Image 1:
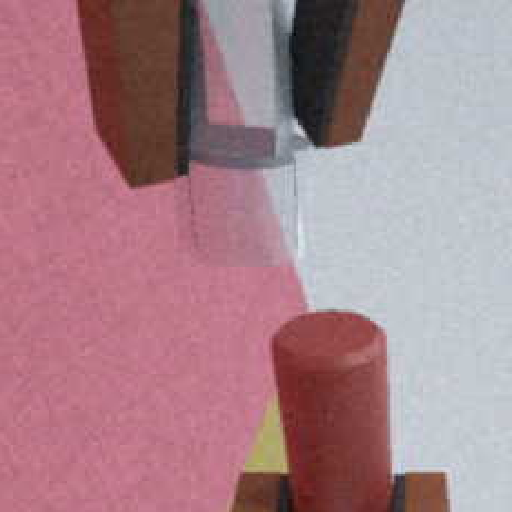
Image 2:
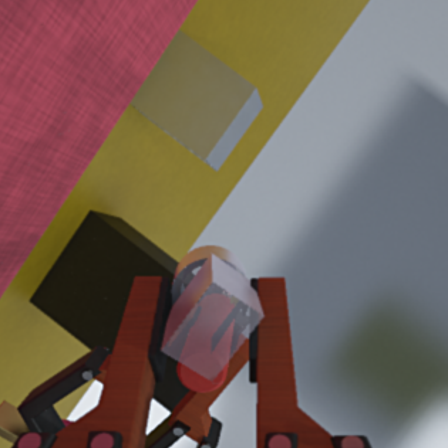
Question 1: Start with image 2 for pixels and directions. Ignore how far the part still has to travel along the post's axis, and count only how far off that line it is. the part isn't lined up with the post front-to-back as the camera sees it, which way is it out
forward, toward the camera
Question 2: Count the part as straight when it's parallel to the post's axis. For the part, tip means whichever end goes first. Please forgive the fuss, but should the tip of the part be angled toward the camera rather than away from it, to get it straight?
Yes
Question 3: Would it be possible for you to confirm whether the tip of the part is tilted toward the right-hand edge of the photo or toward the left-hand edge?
It is tilted toward the left-hand edge.
